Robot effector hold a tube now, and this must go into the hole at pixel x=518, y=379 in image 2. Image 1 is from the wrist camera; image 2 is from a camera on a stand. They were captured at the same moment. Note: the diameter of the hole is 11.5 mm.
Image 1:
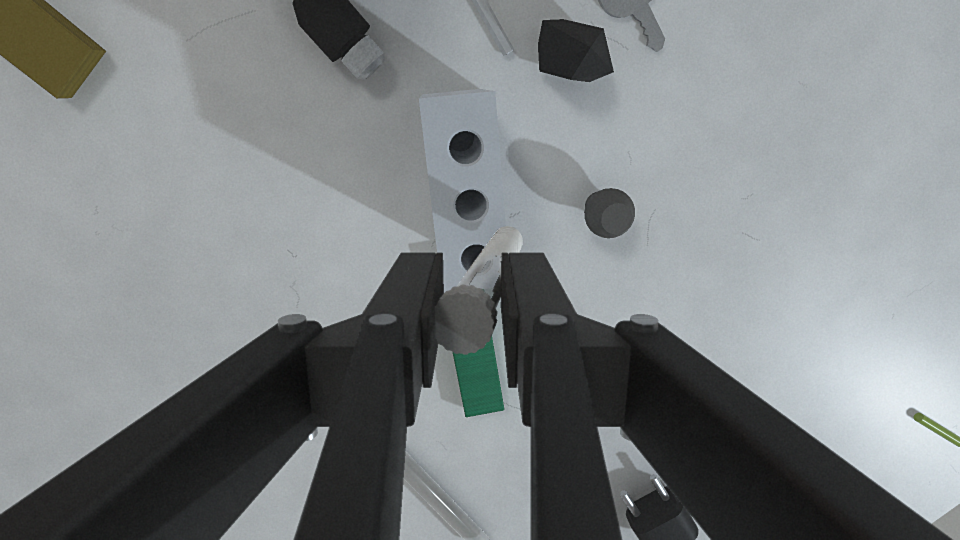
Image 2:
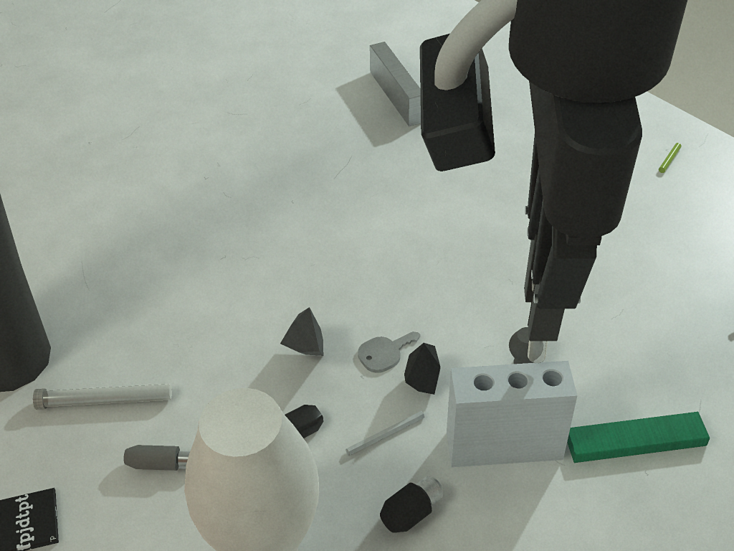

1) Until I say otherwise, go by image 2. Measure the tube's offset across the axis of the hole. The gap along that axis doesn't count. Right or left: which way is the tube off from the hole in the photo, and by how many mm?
Right, 9 mm
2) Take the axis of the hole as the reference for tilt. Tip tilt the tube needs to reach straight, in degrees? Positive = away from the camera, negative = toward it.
-14°
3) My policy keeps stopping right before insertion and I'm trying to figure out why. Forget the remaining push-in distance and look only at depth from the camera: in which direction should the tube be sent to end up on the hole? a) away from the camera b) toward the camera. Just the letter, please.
b
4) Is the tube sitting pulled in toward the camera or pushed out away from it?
Pushed out away from the camera, 15 mm.
